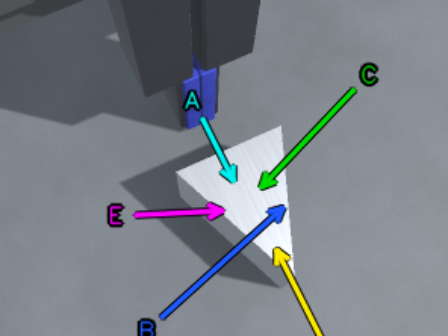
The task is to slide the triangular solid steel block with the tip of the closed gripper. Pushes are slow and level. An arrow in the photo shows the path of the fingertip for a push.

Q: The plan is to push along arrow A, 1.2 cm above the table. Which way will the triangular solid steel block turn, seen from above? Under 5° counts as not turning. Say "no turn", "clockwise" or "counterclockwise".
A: no turn

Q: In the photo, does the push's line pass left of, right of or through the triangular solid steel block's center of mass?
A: Through it

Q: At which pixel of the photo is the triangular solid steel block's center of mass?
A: [246, 202]

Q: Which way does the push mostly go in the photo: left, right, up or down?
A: down

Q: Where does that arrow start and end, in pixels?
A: From [202, 119] to [233, 180]
